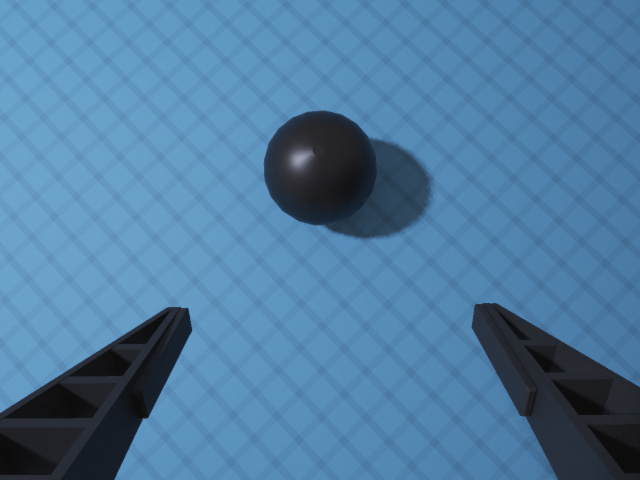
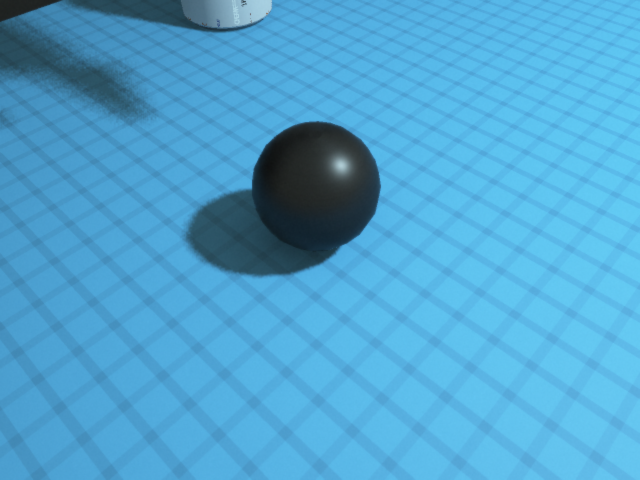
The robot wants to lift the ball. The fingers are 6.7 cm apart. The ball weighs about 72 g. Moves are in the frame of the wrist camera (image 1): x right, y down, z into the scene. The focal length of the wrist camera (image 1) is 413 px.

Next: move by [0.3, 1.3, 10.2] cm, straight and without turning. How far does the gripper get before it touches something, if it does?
All the way

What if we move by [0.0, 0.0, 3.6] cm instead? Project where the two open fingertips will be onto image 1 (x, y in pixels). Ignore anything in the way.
[225, 297] and [431, 294]

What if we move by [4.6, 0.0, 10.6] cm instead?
[349, 277] and [485, 276]

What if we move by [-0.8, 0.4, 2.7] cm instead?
[191, 314] and [412, 311]

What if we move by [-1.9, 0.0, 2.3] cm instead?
[152, 303] and [379, 301]

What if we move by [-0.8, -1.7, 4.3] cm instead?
[206, 245] and [402, 242]

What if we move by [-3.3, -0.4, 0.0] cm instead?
[54, 300] and [333, 296]

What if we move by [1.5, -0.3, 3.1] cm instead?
[268, 290] and [482, 287]
